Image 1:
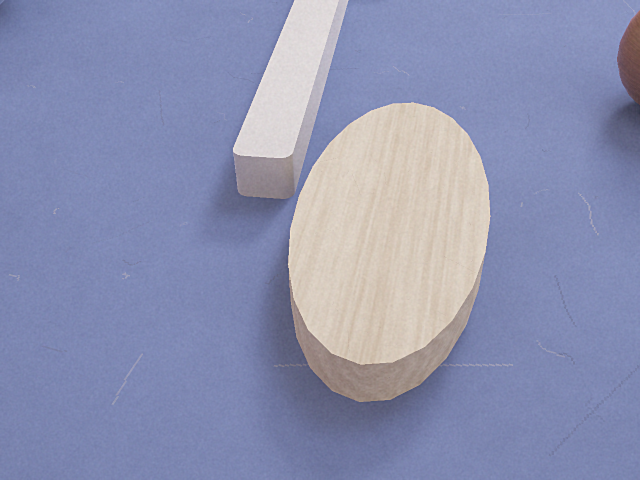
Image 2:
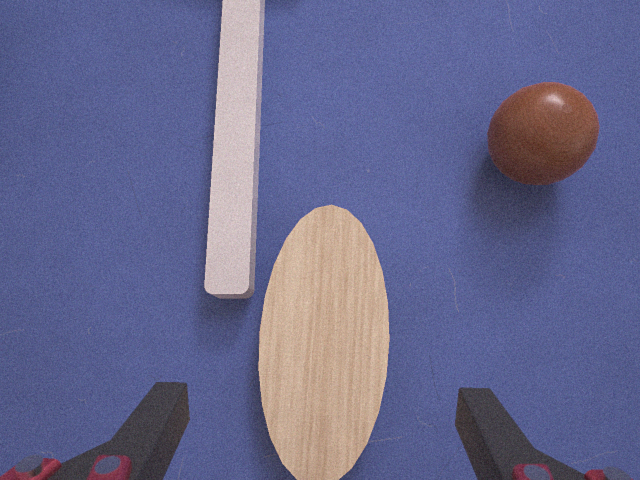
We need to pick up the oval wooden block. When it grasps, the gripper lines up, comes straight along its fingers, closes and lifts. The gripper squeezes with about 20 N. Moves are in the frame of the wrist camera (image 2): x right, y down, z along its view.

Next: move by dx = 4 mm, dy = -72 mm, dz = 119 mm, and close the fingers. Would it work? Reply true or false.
false

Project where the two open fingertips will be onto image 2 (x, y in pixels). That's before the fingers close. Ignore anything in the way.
(262, 186) and (395, 188)

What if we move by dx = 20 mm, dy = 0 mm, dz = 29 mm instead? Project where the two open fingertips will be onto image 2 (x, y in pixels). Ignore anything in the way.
(274, 369) and (489, 373)
